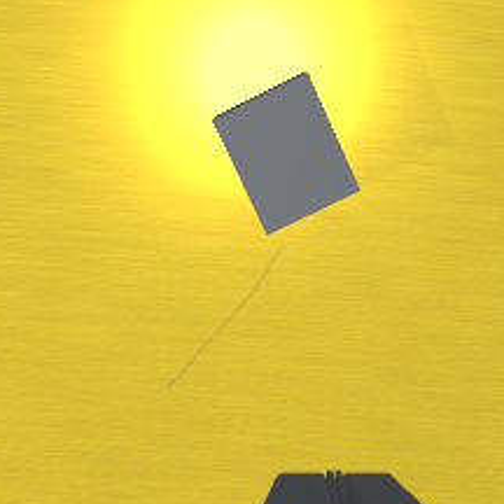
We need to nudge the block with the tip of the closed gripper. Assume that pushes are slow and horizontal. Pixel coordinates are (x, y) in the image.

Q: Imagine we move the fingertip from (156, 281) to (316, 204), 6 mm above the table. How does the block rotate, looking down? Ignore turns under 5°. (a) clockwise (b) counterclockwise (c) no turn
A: b
